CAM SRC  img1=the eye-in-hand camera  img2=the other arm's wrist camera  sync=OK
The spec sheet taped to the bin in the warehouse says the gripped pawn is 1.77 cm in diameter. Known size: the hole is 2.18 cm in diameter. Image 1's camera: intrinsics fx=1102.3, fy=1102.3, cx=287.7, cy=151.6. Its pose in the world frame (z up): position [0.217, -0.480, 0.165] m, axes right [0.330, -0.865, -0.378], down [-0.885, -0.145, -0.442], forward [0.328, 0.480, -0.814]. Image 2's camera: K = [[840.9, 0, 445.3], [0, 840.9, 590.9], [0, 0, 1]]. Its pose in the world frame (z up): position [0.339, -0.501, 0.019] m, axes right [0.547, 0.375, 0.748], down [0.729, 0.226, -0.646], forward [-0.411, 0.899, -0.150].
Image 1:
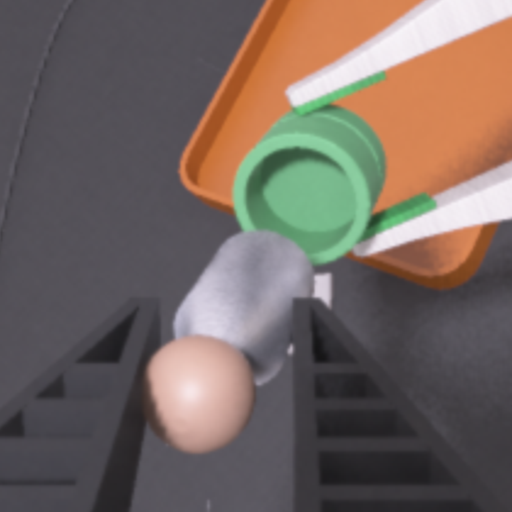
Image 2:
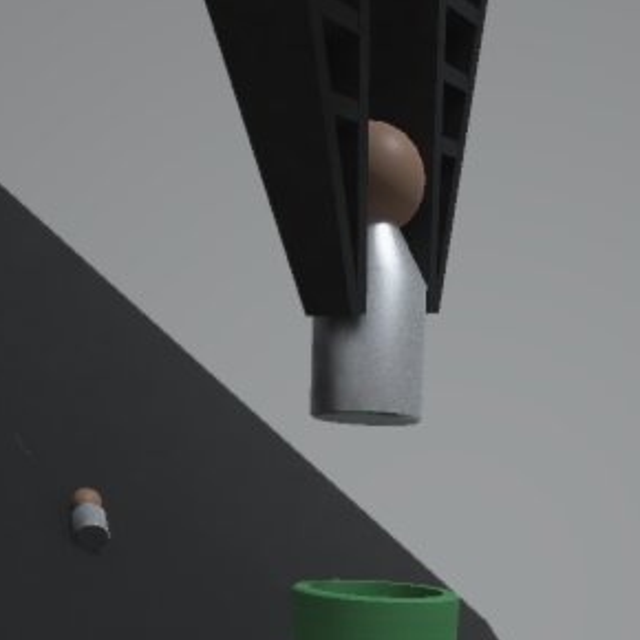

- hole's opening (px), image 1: (300, 201)
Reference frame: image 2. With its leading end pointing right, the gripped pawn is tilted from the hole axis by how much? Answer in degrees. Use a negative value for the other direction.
2
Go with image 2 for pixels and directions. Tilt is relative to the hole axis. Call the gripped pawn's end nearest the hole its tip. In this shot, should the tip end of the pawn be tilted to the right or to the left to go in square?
It should be tilted to the left.
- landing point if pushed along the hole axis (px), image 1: (298, 220)
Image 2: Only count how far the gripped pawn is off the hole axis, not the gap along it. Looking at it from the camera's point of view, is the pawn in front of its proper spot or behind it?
behind
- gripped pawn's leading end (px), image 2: (366, 420)
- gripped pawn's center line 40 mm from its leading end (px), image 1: (191, 405)
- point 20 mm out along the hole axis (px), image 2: (384, 463)
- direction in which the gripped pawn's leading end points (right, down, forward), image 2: [-0.04, 0.99, 0.09]
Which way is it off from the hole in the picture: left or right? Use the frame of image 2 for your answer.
Left
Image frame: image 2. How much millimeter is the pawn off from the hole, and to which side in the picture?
3.2 mm to the left
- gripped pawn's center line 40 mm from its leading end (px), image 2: (374, 158)
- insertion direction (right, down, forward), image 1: [0.23, -0.30, 0.93]
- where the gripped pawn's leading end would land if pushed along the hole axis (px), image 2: (356, 586)
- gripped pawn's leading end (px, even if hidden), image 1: (264, 277)
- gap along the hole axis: 26.7 mm
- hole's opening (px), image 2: (376, 589)
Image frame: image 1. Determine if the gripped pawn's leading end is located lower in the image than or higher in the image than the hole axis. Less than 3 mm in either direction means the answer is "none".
lower
